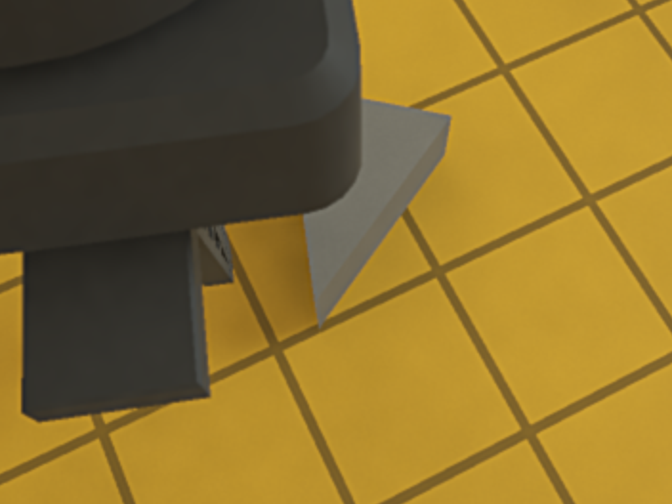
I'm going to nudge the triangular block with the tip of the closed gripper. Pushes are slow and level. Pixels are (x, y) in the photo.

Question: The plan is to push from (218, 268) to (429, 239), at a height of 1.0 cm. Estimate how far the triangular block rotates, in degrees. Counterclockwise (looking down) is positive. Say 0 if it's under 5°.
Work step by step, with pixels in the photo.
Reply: In the photo, it goes mostly right.
The center of mass is at (352, 181).
The push's line passes below the center of mass.
Pushing right, below the center of mass, turns it counterclockwise.
Answer: 56
